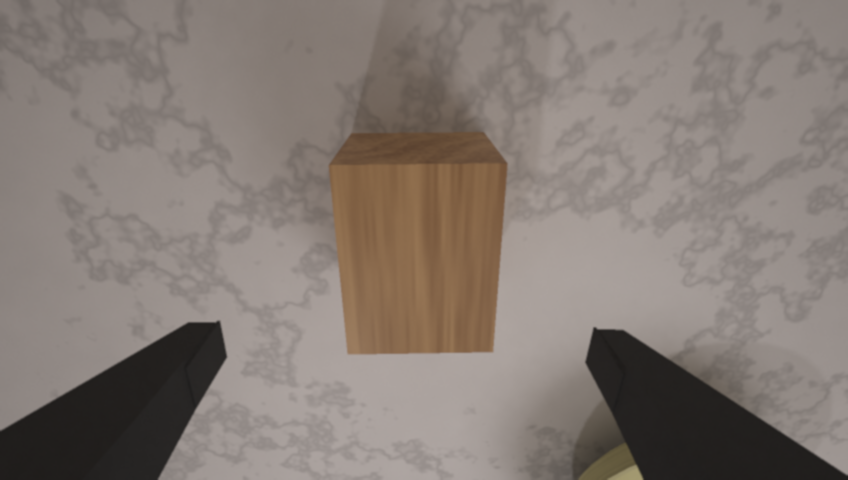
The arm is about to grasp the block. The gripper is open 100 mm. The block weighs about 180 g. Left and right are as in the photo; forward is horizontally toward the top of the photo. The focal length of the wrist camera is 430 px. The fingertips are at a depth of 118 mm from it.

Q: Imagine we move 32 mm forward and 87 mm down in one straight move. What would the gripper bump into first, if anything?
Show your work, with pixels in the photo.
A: Path of the gripper's tip: (408, 341) to (409, 152)
Height above the table: 109 mm to 23 mm
Nothing is in the way.
Answer: Nothing
